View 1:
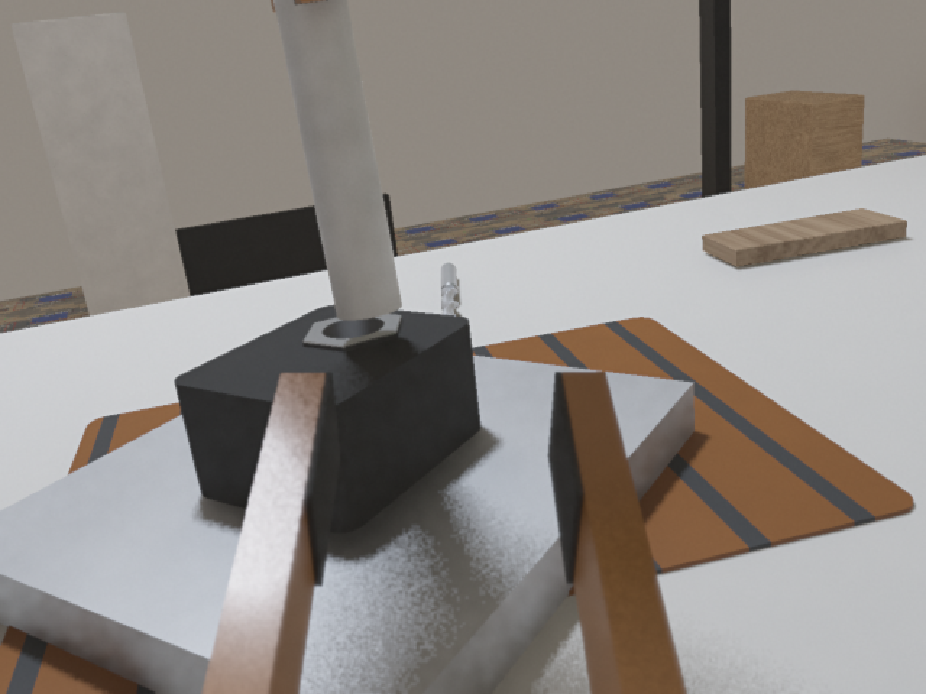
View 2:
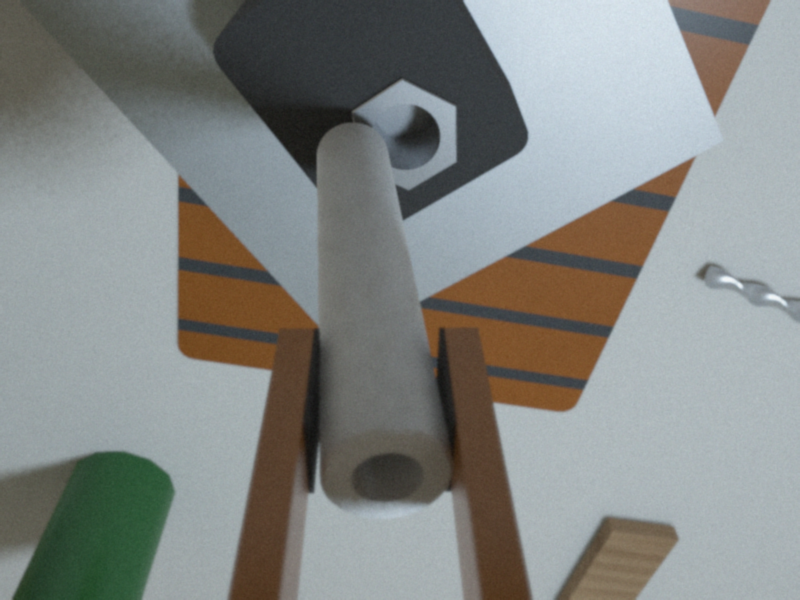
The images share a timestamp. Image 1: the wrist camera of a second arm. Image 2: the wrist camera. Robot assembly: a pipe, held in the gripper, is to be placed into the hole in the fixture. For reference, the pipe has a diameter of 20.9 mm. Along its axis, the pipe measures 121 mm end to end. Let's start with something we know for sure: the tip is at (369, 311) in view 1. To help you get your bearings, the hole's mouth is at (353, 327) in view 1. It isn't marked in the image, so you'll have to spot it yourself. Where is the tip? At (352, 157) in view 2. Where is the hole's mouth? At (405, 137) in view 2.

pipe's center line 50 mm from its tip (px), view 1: (339, 151)
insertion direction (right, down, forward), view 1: [0.11, 0.93, 0.35]
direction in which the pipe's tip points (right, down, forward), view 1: [0.15, 0.95, 0.27]
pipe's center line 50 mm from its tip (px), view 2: (362, 243)
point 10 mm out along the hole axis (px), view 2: (405, 151)
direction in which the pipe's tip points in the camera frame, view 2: [-0.10, -0.59, 0.80]
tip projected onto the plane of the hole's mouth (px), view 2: (354, 144)
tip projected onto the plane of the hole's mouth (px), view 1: (374, 338)

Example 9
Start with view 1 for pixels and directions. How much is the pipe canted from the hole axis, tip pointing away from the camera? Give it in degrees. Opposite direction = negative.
-5

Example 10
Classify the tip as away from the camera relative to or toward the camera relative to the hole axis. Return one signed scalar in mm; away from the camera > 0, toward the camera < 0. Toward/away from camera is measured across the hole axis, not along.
-14.5

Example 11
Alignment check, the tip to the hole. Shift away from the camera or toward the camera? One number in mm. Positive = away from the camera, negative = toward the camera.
14.5

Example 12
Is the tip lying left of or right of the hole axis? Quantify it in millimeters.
right, 6.1 mm

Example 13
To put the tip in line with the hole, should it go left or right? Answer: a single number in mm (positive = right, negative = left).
-6.1

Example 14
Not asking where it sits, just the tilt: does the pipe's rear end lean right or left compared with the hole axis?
left

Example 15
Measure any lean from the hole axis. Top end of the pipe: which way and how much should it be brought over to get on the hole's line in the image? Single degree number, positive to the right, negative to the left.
2°
